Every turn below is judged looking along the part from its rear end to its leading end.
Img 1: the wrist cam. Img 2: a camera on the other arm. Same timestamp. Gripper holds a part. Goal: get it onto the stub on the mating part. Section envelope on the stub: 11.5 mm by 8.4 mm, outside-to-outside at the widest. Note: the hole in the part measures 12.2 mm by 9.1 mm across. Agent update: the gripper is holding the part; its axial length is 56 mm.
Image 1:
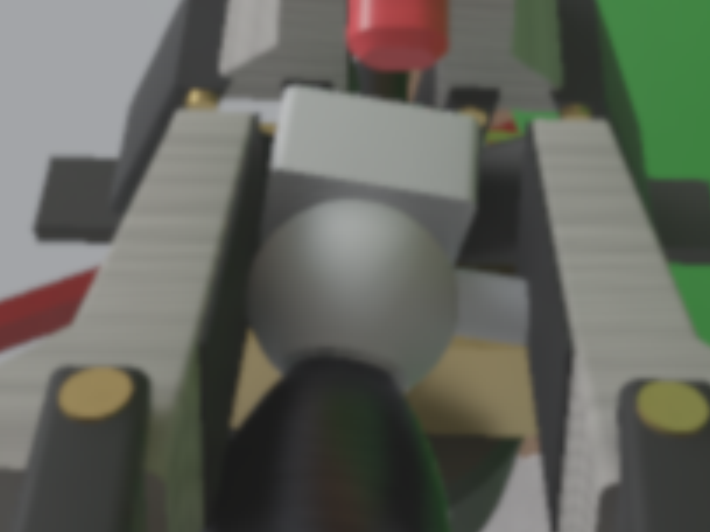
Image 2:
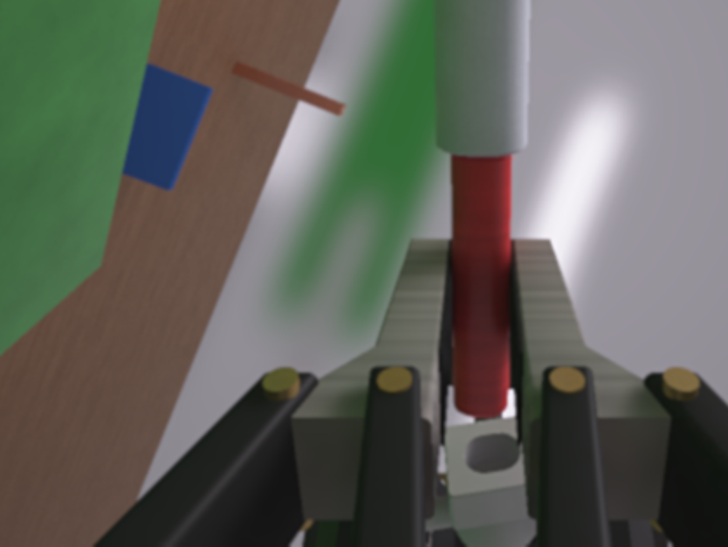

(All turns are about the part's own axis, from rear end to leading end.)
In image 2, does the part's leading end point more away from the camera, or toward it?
toward

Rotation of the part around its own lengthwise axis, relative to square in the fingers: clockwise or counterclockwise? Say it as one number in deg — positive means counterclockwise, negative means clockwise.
-8.2

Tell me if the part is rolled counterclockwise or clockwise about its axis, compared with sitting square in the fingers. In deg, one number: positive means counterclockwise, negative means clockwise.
-8.2
